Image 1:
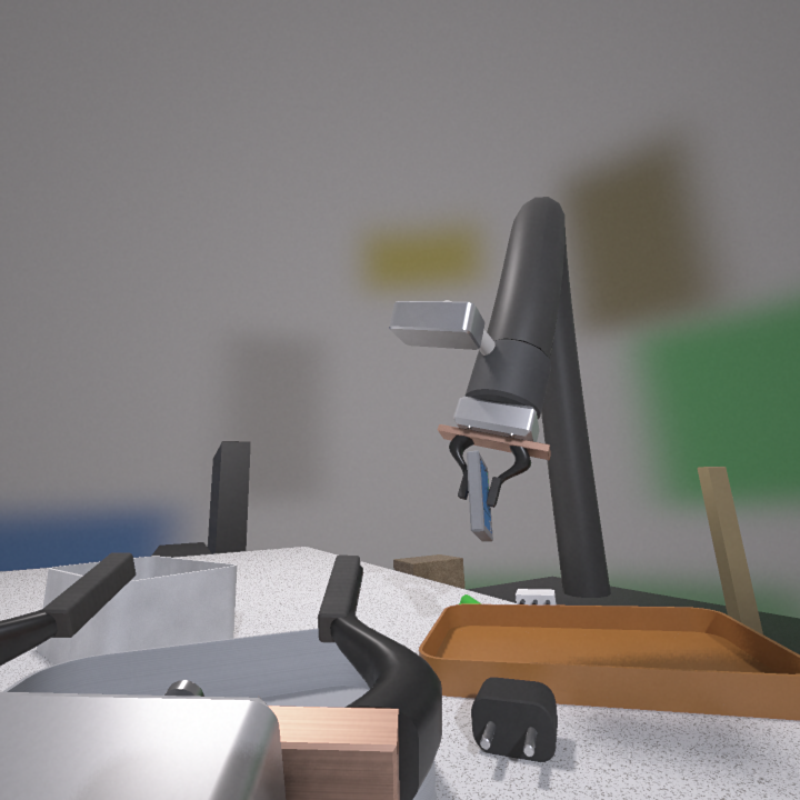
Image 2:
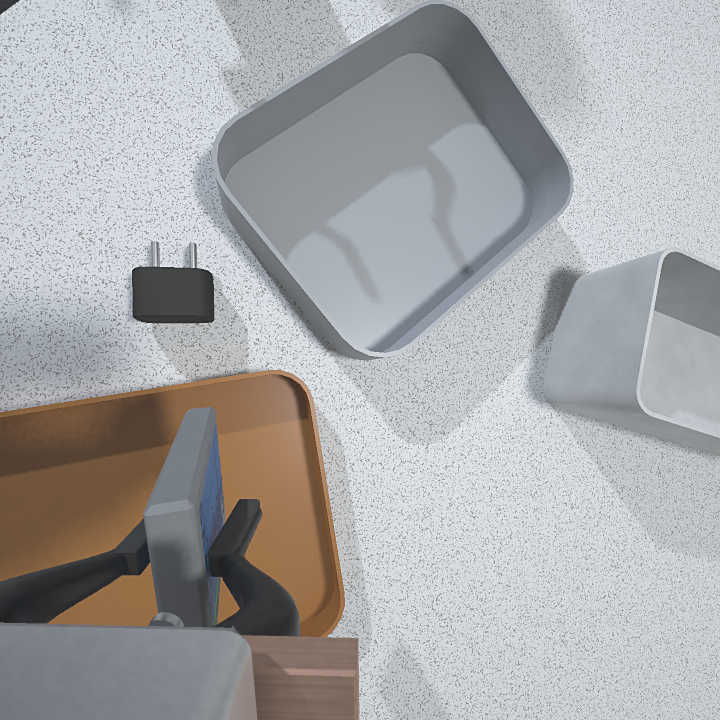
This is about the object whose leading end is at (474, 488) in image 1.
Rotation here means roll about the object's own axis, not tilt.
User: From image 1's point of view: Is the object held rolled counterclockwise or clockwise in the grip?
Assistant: Counterclockwise
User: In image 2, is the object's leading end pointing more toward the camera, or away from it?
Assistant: Toward
